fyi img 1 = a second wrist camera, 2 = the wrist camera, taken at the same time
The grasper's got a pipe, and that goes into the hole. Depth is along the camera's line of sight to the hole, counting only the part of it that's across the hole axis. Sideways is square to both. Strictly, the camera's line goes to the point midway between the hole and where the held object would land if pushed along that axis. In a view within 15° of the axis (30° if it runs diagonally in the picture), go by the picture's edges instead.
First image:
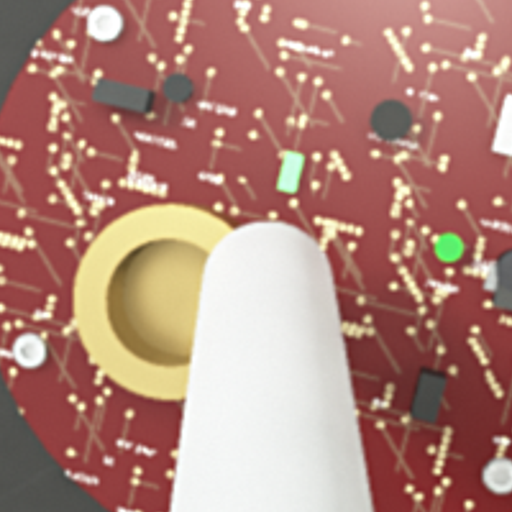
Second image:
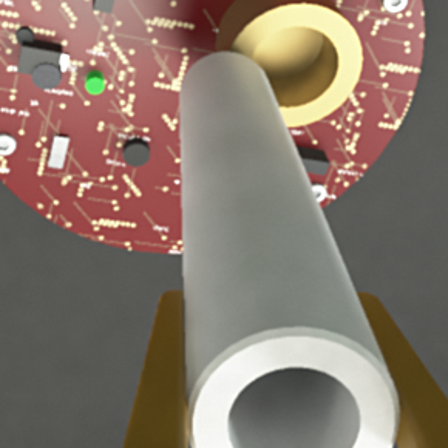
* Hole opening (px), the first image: (169, 302)
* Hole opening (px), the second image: (293, 68)
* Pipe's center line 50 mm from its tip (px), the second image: (241, 175)
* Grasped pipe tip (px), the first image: (267, 284)
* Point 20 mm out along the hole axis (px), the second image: (314, 108)
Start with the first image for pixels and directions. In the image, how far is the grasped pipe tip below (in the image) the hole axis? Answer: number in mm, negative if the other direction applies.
-4.0
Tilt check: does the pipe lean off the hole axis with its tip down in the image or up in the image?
Up
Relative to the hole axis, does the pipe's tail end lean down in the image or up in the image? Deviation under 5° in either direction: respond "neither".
Down
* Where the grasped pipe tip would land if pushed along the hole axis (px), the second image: (221, 84)
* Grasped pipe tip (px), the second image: (224, 96)
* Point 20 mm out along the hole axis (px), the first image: (148, 315)
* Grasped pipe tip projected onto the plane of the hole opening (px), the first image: (270, 281)
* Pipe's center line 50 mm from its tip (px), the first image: (269, 394)
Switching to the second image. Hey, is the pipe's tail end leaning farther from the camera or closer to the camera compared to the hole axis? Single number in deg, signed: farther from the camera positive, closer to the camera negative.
-14
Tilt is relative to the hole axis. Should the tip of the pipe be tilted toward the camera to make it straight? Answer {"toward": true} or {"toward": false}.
{"toward": true}
